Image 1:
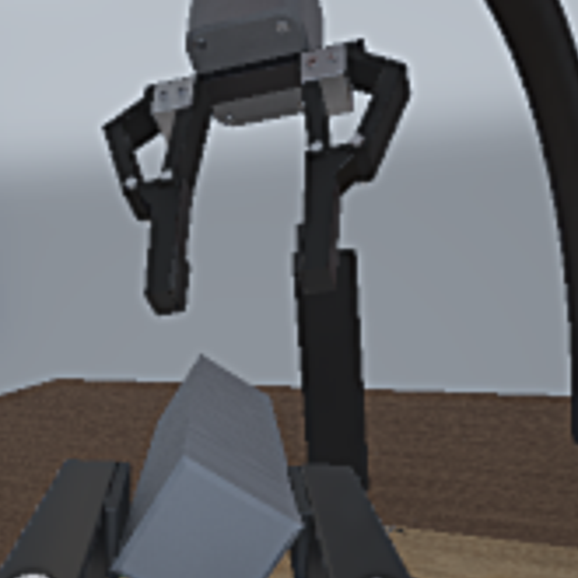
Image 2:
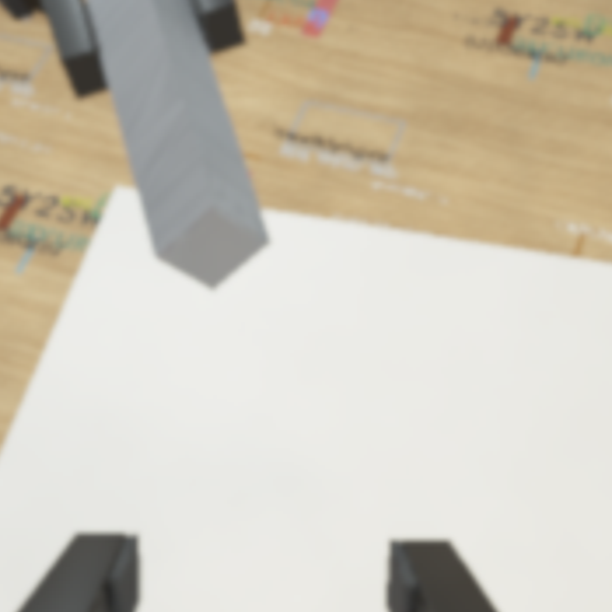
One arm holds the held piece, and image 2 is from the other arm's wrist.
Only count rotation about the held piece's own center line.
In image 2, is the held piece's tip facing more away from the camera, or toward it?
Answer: Toward

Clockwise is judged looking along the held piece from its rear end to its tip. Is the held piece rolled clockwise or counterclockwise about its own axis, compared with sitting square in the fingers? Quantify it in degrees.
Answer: 31° clockwise

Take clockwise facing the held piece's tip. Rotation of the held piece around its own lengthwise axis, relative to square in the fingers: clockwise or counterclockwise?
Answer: Counterclockwise
